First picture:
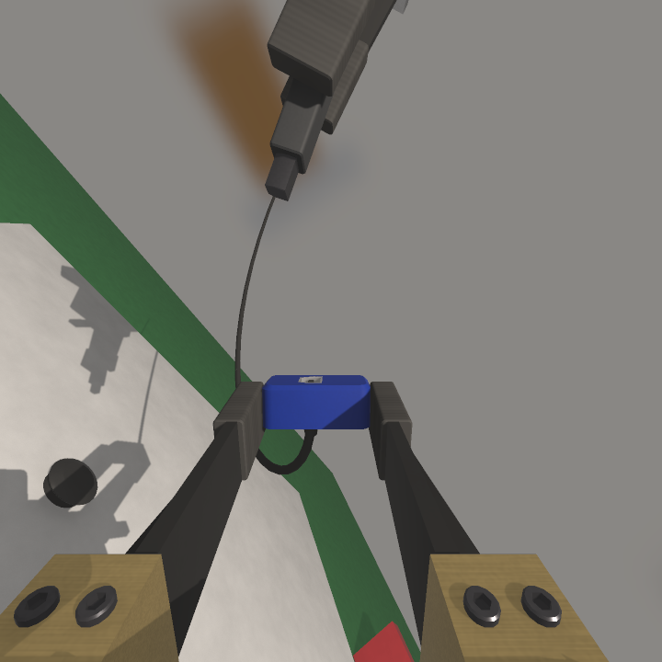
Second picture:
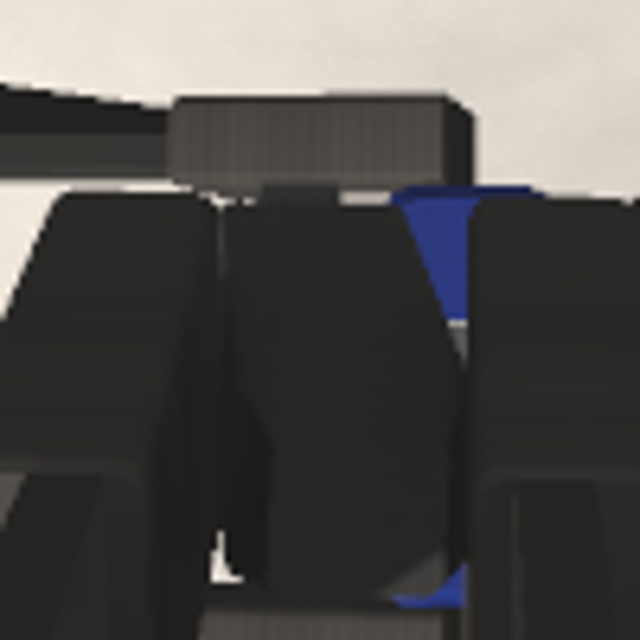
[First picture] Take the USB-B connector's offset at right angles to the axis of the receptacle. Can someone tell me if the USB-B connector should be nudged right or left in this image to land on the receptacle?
It should be nudged right.
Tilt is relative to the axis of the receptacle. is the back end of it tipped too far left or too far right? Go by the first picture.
right
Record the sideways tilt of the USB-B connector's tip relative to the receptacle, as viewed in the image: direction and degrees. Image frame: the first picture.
Left, 20°
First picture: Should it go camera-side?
No.
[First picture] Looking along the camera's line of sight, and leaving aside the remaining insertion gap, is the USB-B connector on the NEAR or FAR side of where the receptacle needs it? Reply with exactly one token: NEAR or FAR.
NEAR
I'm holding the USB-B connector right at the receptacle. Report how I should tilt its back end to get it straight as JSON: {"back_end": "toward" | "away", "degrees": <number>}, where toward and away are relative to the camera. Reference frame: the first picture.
{"back_end": "toward", "degrees": 5}
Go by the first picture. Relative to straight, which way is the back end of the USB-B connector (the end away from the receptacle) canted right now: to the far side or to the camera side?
Far side
